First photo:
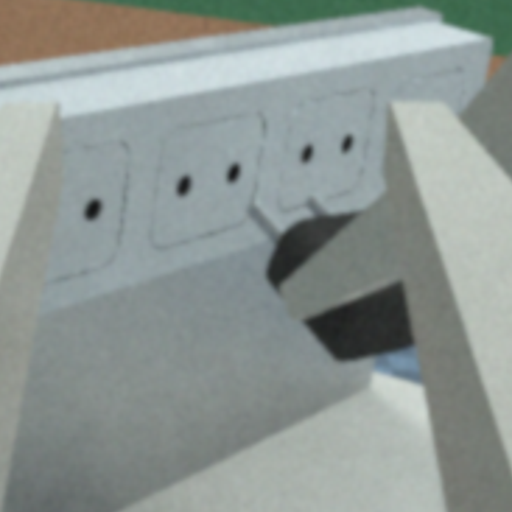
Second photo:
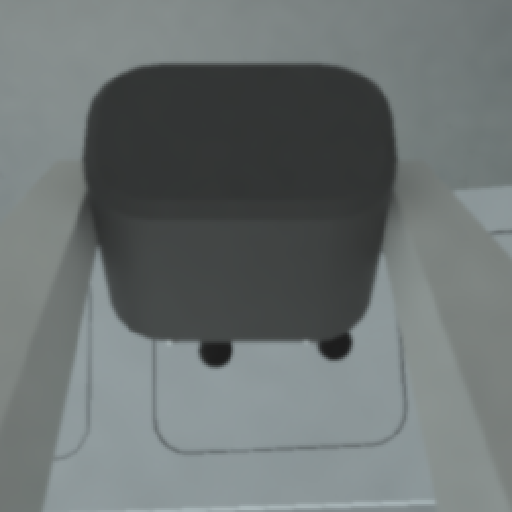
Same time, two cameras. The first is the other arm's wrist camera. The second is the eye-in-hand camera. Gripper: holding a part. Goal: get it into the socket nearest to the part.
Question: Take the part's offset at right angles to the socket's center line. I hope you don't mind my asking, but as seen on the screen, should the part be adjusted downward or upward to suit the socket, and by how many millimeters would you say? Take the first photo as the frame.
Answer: Downward, 1.8 mm
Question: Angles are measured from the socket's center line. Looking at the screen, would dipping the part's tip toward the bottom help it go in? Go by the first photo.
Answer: Yes
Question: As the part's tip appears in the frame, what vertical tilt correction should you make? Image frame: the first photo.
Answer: Tip tilted down
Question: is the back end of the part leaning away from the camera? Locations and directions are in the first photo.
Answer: no
